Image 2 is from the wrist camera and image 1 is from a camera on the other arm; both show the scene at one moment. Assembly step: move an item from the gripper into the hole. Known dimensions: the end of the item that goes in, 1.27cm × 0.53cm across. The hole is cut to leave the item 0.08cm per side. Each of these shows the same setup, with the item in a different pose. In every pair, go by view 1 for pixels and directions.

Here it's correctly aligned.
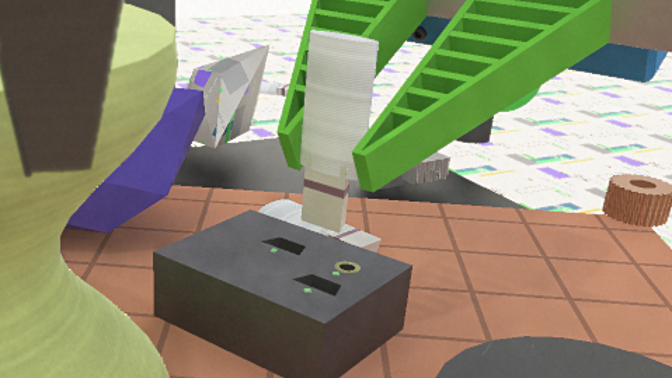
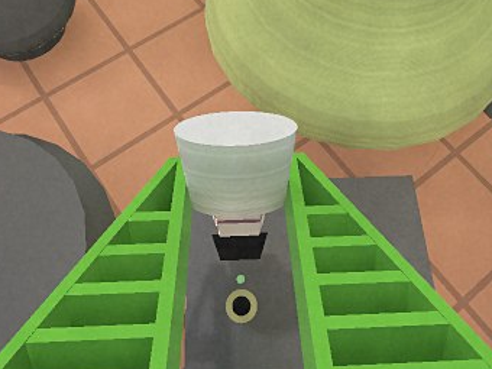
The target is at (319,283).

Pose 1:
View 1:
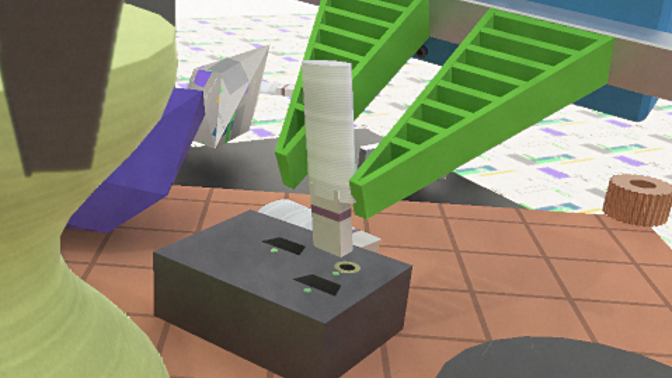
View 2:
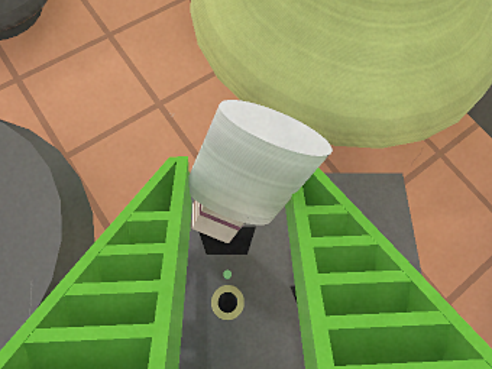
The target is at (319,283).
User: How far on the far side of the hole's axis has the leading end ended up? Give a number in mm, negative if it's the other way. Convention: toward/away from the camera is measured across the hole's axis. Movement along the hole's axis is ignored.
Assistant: -2
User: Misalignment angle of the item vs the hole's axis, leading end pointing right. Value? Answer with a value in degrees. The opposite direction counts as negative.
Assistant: 8
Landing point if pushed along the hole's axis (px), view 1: (331,287)
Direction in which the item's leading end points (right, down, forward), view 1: [0.09, 0.93, 0.36]

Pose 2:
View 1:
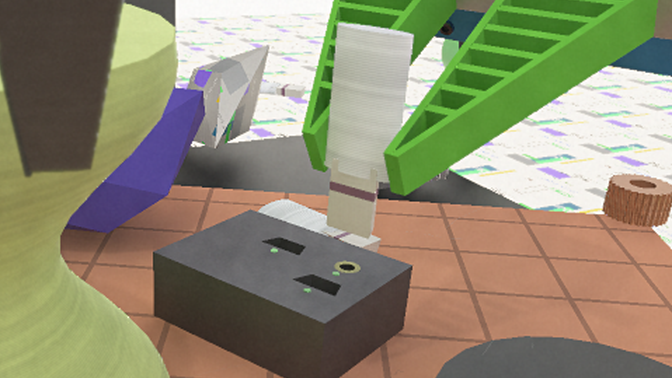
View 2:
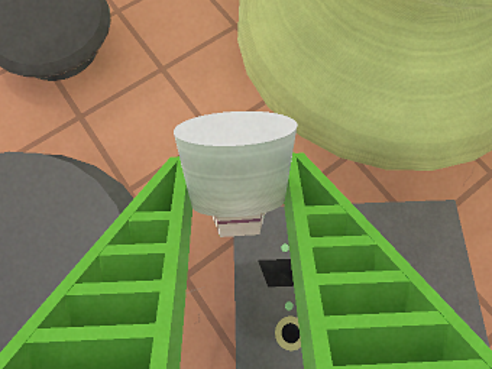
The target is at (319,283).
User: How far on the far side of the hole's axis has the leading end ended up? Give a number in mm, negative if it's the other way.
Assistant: -11
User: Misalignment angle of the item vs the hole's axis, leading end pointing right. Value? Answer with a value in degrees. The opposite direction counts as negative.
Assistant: 0
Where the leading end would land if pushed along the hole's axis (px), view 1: (344,305)
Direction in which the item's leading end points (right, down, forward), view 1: [-0.04, 0.89, 0.45]
